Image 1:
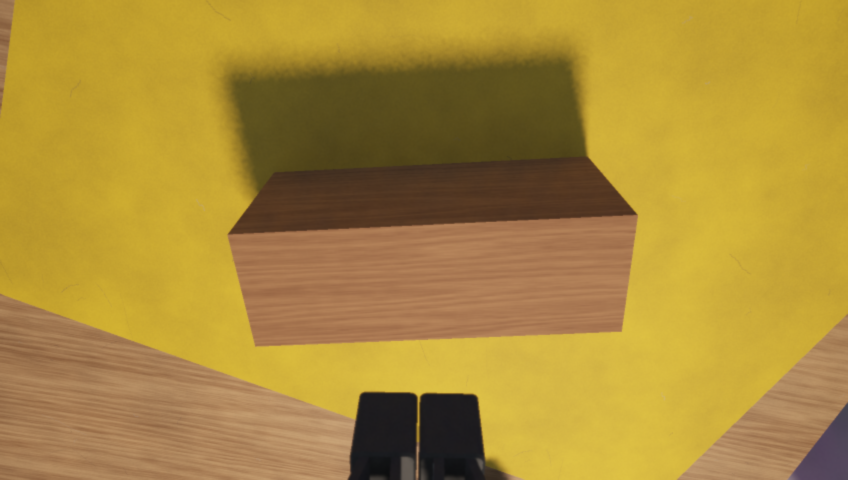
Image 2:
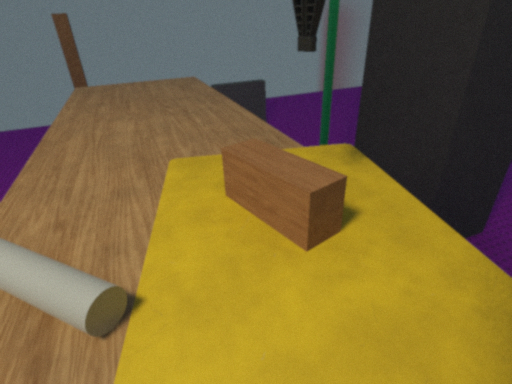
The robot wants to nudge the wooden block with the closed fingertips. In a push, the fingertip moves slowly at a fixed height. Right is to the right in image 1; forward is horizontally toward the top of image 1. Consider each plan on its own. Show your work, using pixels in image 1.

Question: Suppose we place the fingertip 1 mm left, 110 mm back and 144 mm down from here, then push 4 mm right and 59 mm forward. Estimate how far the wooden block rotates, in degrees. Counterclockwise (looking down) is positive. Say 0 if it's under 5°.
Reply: Center of mass: (432, 245)
Path: (422, 364) to (430, 265)
Looking along the push, its line passes 1 mm left of the center of mass.
That leaves almost no lever to turn it.
Answer: 0

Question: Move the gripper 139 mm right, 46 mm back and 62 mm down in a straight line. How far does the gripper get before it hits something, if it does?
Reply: Path of the gripper's tip: (418, 410) to (842, 378)
Height above the table: 190 mm to 128 mm
Nothing is in the way.
Answer: All the way

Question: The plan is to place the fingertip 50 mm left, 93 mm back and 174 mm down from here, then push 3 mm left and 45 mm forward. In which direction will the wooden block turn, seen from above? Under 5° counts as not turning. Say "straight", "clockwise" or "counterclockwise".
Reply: Center of mass: (432, 245)
Path: (335, 304) to (323, 231)
Looking along the push, its line passes 57 mm left of the center of mass.
Pushing on the left turns it clockwise.
Answer: clockwise
